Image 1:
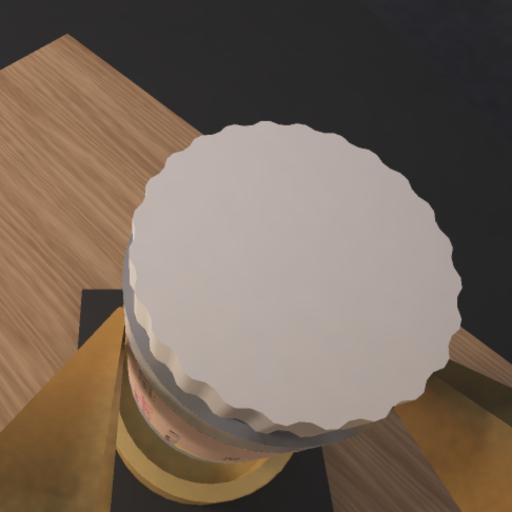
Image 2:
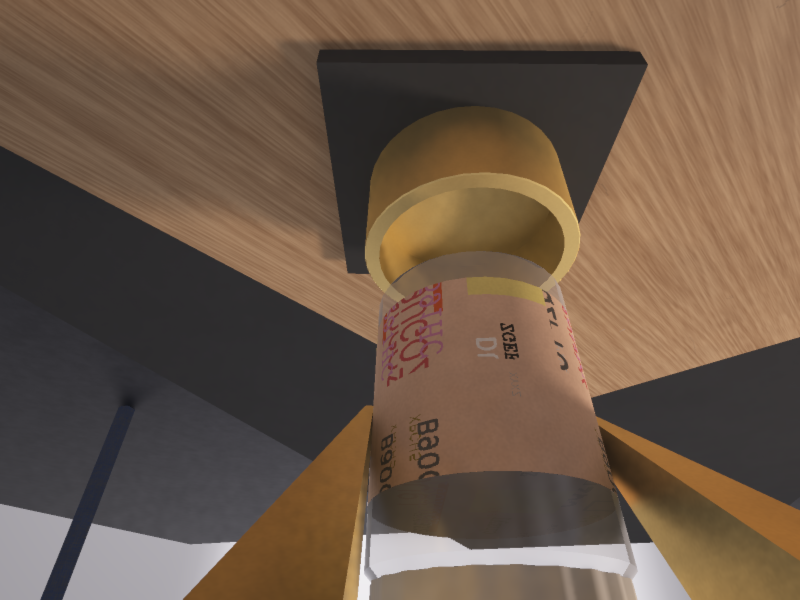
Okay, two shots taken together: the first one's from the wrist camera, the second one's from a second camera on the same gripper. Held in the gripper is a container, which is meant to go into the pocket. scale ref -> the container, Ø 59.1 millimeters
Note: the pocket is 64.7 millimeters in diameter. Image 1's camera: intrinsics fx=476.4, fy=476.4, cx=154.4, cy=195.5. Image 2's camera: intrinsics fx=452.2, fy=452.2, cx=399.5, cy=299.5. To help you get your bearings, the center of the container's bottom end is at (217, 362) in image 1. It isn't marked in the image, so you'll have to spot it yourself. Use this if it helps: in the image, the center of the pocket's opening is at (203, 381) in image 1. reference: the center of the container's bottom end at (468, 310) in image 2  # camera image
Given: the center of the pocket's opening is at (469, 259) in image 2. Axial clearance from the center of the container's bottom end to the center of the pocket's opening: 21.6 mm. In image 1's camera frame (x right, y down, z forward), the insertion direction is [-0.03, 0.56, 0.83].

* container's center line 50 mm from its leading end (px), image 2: (483, 462)
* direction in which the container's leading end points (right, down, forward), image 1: [-0.03, 0.52, 0.85]
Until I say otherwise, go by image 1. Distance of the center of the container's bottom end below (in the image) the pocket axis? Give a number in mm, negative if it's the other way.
-1.1
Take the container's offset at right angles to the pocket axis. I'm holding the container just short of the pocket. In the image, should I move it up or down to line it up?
down
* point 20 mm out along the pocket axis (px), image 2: (474, 304)
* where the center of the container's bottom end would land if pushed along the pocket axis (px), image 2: (464, 261)
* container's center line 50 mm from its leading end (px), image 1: (247, 317)
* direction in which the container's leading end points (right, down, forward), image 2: [0.02, -0.77, 0.63]
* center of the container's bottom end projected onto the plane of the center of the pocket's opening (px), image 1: (208, 378)
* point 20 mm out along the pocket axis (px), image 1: (211, 367)
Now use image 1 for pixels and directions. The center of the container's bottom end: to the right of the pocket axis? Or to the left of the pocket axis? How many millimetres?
right, 1.9 mm
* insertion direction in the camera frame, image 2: [0.02, -0.81, 0.59]
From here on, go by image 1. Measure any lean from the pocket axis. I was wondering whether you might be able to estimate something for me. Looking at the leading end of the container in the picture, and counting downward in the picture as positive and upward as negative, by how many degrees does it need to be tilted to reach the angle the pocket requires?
+2.8°
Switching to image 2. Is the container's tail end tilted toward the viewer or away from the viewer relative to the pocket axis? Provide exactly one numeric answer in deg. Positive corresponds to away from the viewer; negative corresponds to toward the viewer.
-2.8
